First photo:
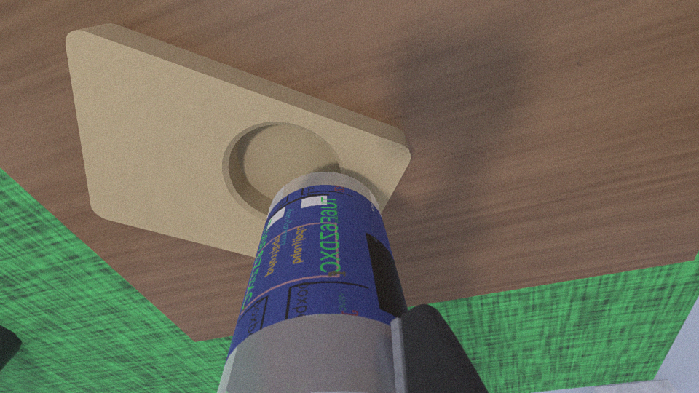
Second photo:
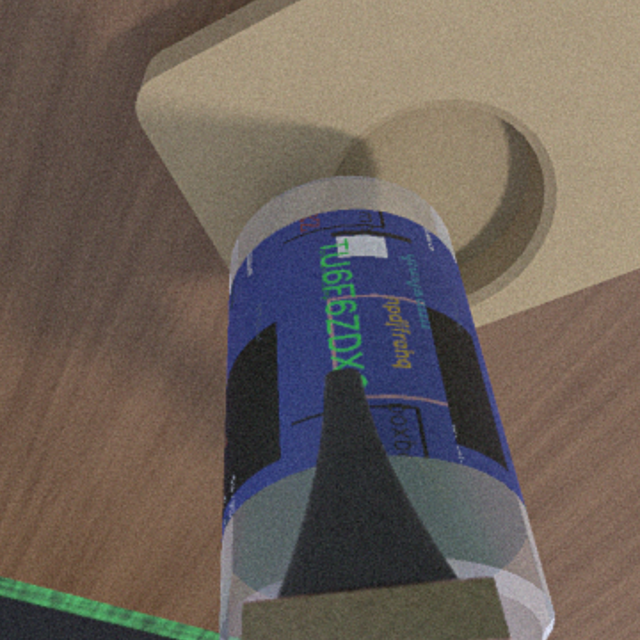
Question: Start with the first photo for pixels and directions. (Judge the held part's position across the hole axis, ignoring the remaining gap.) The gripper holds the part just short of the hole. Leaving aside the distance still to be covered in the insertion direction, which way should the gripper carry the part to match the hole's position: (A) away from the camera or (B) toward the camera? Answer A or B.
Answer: B

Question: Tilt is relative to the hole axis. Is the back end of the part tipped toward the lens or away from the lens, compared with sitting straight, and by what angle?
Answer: Toward the lens, 6.7°

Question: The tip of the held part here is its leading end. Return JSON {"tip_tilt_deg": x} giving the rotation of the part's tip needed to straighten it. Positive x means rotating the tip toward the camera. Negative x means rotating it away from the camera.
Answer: {"tip_tilt_deg": 6.7}

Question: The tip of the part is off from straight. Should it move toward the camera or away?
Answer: toward

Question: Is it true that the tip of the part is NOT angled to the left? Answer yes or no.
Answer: no

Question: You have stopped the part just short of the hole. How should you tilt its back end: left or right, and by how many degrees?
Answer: Left, 3.4°

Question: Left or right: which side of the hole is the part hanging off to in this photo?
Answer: right

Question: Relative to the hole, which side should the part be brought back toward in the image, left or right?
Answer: Left

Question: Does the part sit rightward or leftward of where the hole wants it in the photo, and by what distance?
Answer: Rightward, 20 mm
